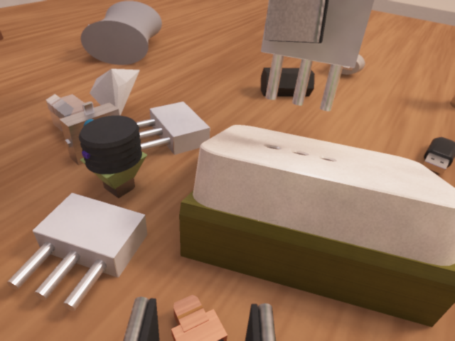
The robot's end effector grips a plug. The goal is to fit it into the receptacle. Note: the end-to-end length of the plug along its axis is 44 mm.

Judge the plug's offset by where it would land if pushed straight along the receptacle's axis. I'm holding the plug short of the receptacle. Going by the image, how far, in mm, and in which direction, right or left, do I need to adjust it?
6 mm, right
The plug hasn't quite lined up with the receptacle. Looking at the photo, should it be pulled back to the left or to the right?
It should be pulled back to the right.
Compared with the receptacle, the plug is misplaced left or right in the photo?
Left
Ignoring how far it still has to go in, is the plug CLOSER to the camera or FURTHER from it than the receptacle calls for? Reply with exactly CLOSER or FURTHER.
FURTHER
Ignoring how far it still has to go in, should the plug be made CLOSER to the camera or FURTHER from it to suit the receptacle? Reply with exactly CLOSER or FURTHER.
CLOSER
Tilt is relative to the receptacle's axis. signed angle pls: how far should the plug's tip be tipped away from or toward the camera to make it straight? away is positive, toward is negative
-11°
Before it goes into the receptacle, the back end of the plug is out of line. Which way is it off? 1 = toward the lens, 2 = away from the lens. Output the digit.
1
